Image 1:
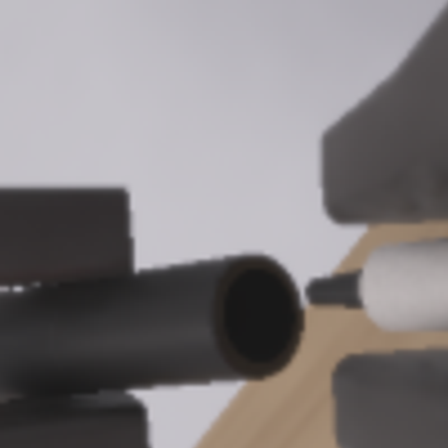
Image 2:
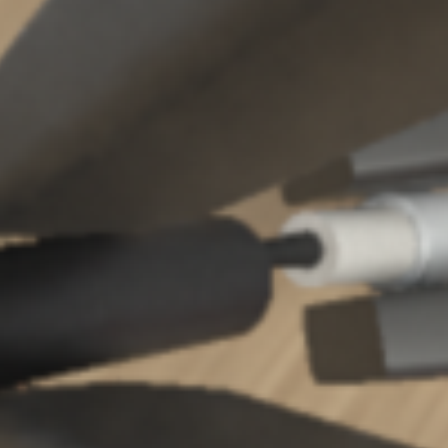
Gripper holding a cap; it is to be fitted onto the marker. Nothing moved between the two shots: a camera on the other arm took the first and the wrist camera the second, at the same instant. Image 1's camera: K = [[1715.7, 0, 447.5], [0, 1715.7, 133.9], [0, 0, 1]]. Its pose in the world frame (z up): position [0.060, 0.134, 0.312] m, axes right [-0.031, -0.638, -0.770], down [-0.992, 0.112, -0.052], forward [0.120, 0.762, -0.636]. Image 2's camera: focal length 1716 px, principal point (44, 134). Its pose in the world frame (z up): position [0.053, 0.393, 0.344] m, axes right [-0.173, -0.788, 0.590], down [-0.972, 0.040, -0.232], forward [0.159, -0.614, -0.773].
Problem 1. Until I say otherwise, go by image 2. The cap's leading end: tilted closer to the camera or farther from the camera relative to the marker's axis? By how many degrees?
0.9 deg closer

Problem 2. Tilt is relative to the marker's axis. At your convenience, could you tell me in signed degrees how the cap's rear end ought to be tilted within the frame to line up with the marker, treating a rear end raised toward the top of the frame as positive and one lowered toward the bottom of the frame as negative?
+2.7°

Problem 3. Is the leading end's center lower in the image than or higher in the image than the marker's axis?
Lower

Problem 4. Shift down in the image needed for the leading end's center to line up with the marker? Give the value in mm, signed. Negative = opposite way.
-1.9
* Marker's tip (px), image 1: (314, 291)
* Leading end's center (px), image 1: (259, 315)
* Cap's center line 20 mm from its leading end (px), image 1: (132, 330)
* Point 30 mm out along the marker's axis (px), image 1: (116, 303)
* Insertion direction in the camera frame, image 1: [0.75, -0.10, -0.65]
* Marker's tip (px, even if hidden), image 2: (252, 254)
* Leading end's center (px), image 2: (224, 275)
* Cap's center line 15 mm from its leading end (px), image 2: (126, 293)
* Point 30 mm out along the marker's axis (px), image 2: (54, 272)
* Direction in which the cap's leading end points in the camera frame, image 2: [0.69, -0.05, 0.72]
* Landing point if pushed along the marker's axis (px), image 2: (264, 271)
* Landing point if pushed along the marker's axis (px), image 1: (307, 313)
